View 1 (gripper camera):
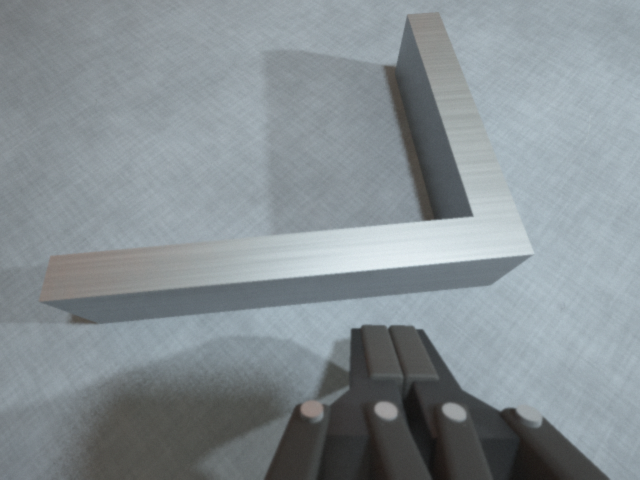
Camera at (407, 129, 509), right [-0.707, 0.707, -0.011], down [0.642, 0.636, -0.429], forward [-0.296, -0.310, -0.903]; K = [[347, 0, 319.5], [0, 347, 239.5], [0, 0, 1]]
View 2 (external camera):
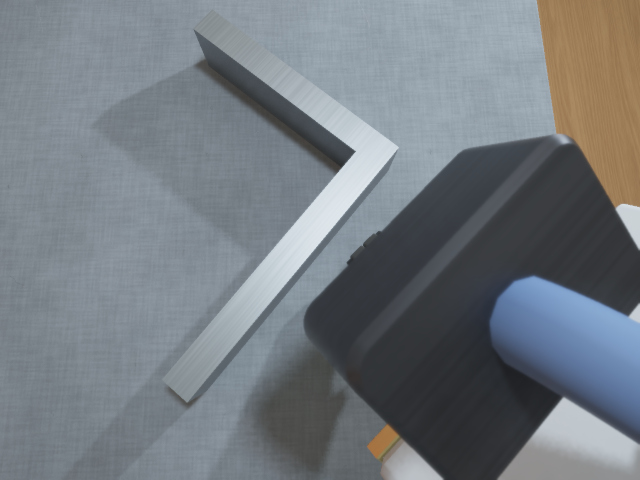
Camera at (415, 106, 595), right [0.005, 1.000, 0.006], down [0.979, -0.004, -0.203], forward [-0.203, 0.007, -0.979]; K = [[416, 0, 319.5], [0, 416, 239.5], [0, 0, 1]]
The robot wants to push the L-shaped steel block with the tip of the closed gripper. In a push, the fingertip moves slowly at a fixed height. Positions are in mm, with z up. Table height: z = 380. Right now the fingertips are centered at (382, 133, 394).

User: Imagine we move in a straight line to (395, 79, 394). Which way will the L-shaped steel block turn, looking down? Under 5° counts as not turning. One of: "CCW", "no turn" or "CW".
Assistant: CW
